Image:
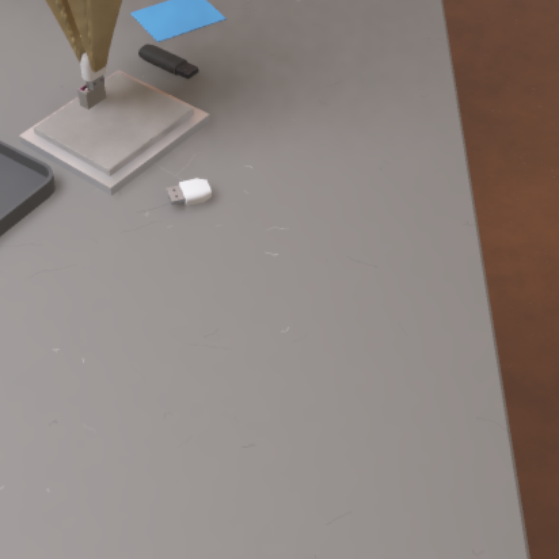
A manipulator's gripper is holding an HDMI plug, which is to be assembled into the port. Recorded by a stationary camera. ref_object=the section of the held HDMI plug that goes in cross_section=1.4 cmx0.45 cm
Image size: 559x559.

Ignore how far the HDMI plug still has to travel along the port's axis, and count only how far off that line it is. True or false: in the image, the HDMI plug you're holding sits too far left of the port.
False
